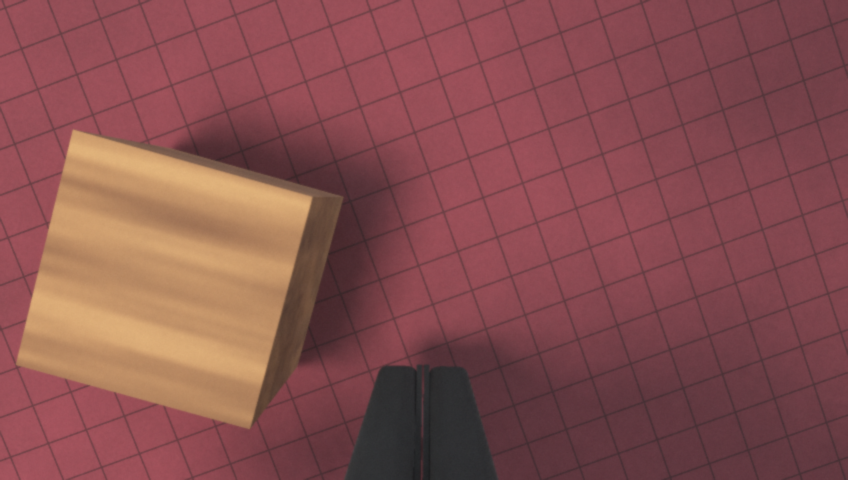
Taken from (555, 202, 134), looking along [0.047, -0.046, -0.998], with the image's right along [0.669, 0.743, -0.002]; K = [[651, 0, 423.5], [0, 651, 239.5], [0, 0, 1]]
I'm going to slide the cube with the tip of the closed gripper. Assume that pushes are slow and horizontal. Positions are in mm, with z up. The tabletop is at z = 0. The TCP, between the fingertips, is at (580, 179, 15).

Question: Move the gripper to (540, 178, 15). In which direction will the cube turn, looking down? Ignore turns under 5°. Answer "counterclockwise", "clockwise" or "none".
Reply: counterclockwise
